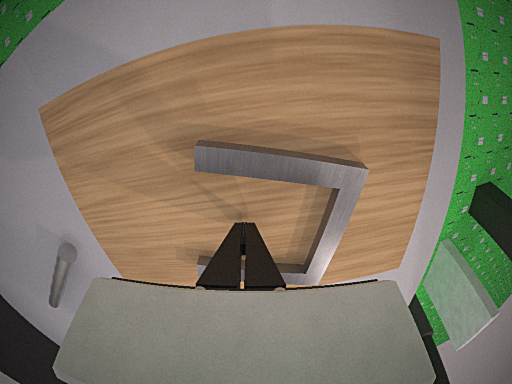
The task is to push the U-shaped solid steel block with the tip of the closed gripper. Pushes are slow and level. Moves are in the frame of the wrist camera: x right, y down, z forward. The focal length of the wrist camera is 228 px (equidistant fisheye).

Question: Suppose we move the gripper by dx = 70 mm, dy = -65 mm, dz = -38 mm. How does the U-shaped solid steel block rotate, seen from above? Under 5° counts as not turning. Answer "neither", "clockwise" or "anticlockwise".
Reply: clockwise
